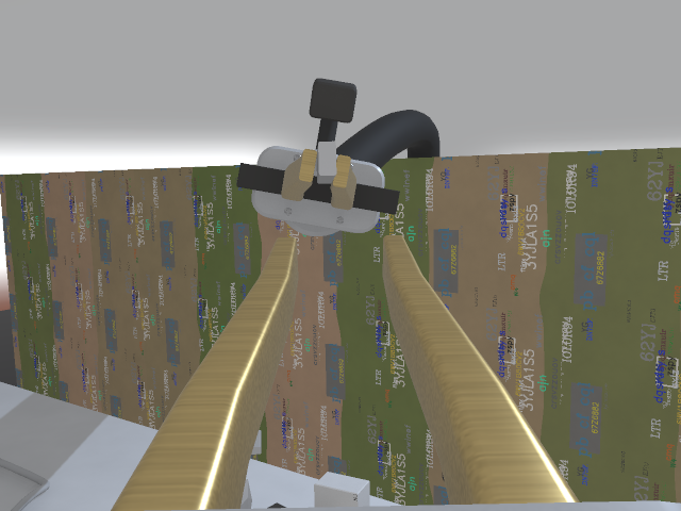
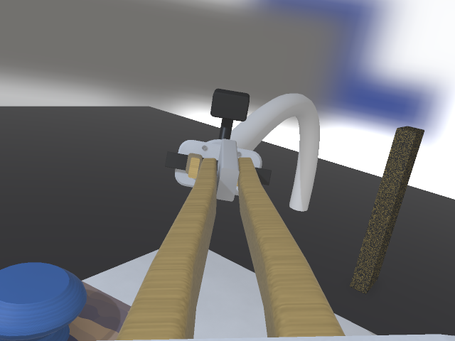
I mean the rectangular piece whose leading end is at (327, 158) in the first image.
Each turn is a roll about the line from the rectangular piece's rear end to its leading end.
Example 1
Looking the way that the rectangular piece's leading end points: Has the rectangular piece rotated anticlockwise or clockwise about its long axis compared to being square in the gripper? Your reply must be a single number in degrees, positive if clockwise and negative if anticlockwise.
11.2

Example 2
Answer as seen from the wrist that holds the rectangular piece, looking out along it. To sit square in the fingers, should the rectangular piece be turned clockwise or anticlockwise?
anticlockwise

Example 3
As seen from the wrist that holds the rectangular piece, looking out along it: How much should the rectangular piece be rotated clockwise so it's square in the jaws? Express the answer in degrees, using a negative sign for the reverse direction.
-11.2
